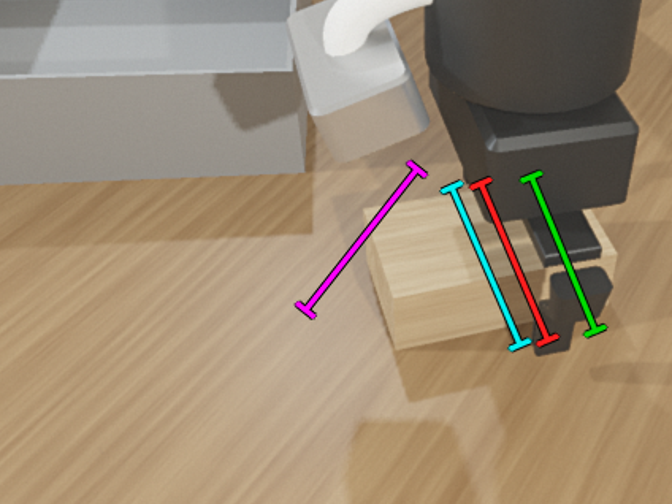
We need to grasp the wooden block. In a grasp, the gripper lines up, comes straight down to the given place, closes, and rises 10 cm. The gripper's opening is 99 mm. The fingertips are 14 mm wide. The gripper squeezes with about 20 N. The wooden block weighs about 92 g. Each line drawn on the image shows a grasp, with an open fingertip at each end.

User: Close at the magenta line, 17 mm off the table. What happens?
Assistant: It slips out as the fingers close.
